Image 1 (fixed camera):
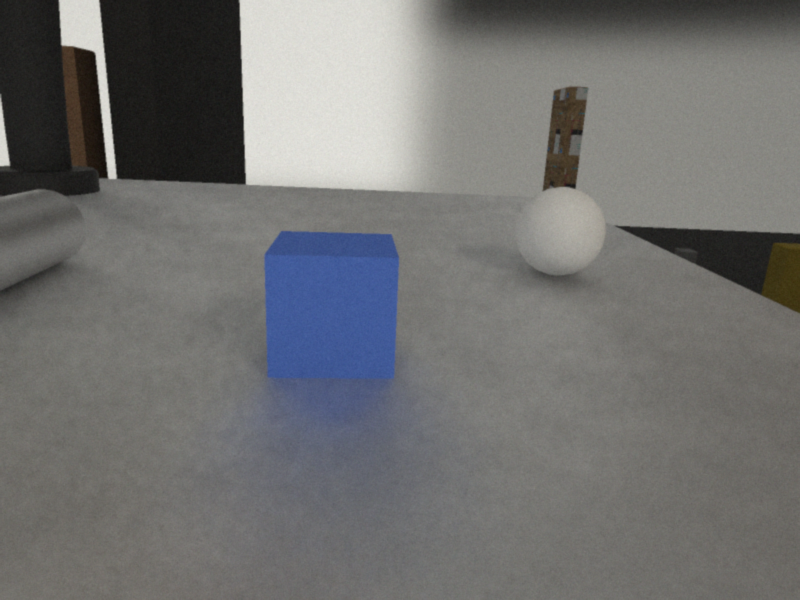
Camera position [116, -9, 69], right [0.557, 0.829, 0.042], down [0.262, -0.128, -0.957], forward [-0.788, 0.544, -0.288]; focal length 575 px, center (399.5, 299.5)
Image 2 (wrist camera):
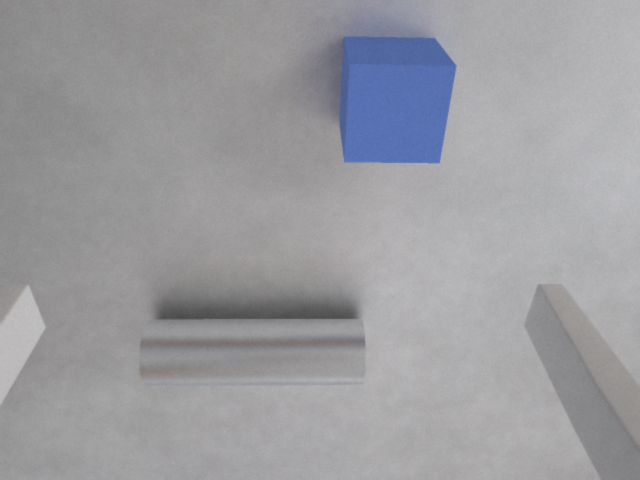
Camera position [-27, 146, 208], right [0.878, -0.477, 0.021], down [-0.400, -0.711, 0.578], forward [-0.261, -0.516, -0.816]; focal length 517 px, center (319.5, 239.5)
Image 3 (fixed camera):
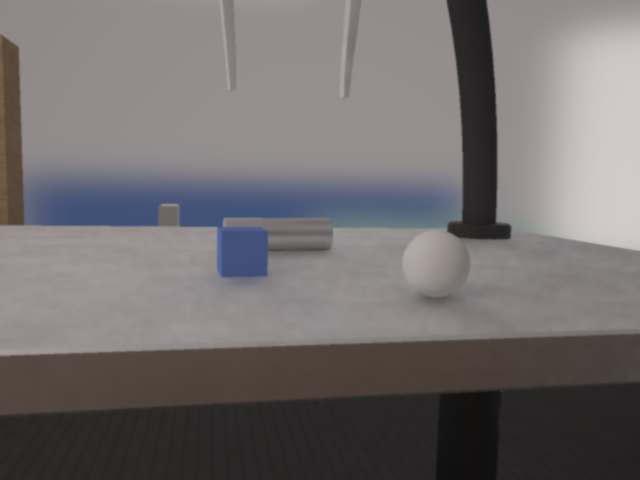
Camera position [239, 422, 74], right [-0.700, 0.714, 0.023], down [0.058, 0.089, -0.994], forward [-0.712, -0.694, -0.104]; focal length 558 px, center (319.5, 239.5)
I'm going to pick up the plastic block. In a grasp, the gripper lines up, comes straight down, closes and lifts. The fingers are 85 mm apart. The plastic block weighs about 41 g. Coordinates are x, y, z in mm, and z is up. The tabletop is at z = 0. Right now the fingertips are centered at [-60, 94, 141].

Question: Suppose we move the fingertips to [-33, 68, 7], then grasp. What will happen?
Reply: It's held firmly, and lifts cleanly.
